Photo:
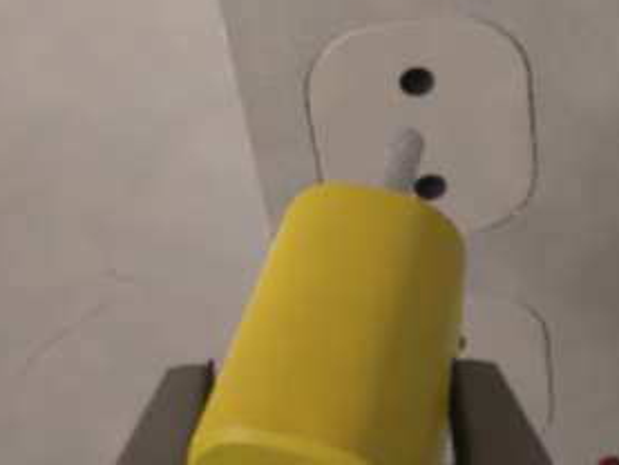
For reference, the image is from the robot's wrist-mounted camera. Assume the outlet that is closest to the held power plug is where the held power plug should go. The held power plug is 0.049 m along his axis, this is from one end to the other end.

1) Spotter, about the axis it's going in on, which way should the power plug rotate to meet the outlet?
Counterclockwise

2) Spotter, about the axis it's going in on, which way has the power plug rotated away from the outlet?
Clockwise

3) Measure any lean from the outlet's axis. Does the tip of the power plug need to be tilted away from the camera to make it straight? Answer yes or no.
yes

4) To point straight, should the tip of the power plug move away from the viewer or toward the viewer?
away

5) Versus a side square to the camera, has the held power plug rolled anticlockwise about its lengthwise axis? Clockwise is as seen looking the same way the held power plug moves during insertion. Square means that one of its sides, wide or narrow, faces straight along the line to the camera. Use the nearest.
Yes

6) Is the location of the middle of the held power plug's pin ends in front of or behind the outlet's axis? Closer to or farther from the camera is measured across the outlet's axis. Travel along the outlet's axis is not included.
In front

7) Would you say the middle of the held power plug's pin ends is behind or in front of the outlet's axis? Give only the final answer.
In front

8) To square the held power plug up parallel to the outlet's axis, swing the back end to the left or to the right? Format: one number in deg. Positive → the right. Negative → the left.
16

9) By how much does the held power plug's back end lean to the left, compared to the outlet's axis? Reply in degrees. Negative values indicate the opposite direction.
16
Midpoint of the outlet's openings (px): [423, 136]
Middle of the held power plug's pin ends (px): [407, 192]
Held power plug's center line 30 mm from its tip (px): [351, 390]
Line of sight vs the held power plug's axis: 46°
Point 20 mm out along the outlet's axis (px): [437, 236]
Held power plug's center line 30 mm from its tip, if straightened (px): [428, 384]
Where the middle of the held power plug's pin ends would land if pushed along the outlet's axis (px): [400, 130]
